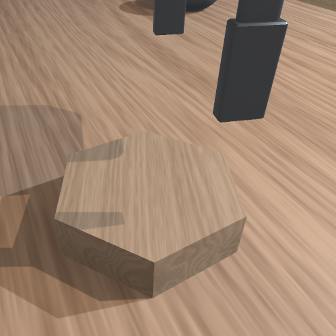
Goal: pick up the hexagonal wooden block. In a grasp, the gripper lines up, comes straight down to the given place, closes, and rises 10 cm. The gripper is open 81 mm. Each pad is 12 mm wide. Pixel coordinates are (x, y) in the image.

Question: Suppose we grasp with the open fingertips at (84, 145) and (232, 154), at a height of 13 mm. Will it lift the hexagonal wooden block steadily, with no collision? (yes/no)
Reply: no
